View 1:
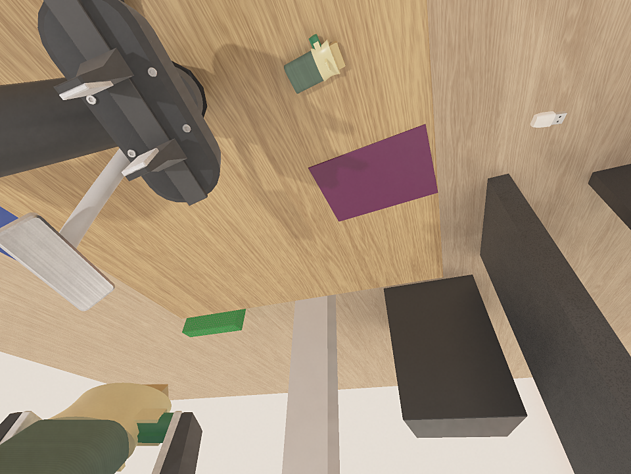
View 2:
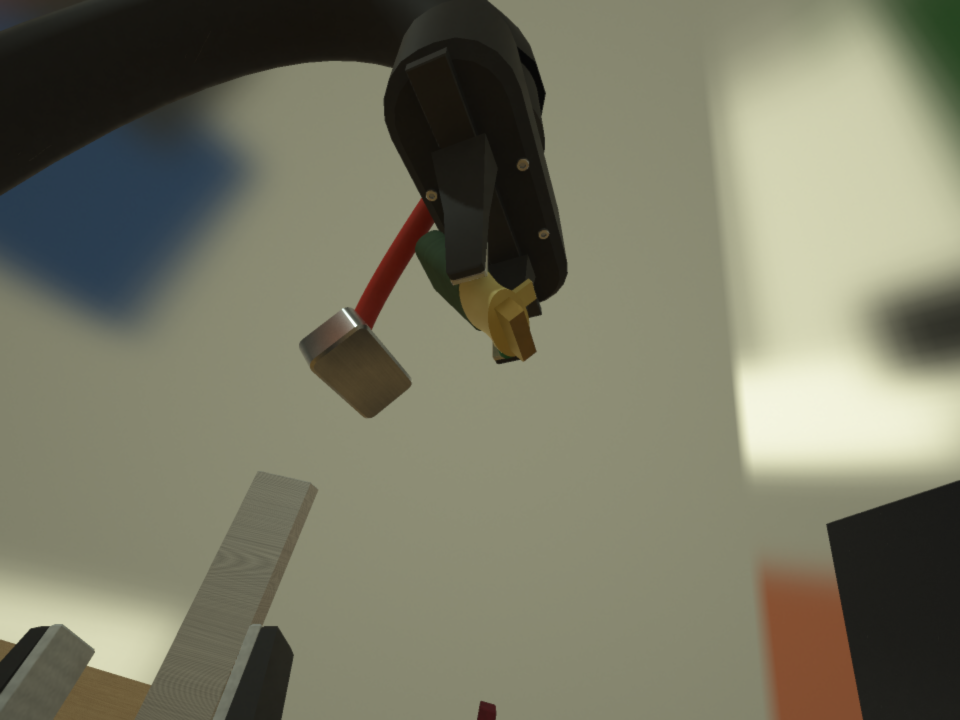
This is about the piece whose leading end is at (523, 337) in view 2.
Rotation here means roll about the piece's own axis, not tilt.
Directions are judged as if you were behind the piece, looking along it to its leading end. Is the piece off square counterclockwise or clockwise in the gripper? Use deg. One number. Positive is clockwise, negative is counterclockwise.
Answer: -2
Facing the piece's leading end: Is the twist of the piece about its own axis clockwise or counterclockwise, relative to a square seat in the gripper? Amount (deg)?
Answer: 2° clockwise
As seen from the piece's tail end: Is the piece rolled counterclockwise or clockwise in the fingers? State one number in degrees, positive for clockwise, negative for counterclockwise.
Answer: -2
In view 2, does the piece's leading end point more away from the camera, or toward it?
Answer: Toward
